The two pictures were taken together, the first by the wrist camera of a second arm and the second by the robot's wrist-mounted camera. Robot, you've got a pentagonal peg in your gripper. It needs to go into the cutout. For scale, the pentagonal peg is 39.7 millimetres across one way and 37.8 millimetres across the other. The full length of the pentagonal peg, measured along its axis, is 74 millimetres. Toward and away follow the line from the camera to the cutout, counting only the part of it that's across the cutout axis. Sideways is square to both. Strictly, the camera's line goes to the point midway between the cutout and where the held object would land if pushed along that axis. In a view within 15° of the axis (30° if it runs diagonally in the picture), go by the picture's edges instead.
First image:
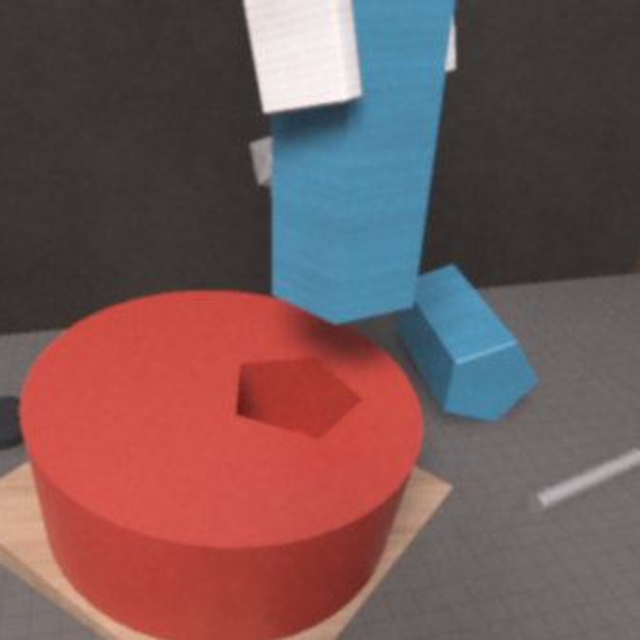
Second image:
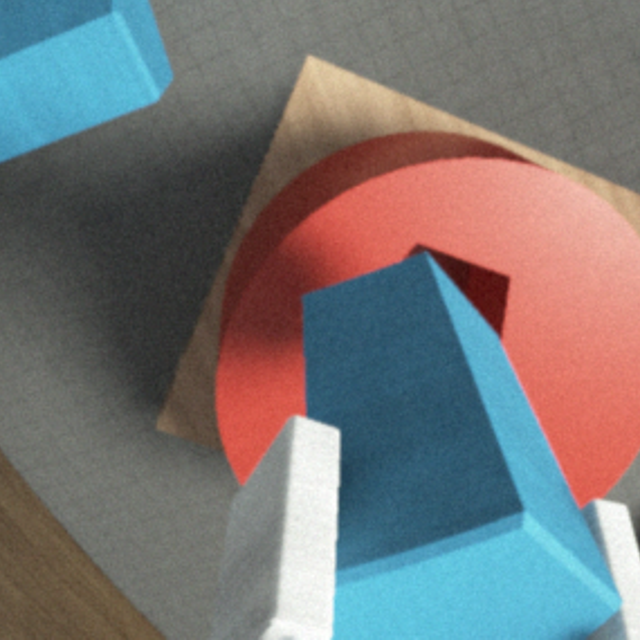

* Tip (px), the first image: [344, 295]
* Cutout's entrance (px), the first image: [294, 393]
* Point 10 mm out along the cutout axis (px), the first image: [298, 366]
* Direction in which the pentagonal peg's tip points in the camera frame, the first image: [-0.02, 0.78, 0.62]
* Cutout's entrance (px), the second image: [435, 324]
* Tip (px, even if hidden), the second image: [392, 342]
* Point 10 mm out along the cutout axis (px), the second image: [445, 341]
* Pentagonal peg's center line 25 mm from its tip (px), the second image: [408, 414]
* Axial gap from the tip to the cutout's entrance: 27.2 mm
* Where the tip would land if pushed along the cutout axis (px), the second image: [370, 296]
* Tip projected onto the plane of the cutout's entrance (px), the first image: [329, 371]

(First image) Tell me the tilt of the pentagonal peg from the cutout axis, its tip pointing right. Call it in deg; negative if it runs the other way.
+7

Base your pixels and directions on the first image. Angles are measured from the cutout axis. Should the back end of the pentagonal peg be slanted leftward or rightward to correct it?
It should be slanted rightward.

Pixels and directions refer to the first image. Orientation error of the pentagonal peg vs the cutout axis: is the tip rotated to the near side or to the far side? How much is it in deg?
4° to the near side

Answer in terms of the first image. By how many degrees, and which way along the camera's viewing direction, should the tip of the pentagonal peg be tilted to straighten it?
4° away from the camera

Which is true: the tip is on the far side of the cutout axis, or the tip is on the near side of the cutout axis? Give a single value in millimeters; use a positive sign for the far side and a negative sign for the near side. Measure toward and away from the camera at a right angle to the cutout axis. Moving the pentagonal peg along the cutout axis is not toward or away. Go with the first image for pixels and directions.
+14.4

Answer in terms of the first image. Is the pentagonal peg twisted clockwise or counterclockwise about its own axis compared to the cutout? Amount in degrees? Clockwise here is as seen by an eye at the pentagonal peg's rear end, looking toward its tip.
28° clockwise

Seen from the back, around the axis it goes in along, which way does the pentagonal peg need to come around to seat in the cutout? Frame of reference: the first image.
Counterclockwise

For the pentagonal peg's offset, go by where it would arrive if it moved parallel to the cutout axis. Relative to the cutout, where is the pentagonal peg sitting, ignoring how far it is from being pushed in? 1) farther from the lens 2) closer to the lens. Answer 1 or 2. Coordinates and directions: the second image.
2

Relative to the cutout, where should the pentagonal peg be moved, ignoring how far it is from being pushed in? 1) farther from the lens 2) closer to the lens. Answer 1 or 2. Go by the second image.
1
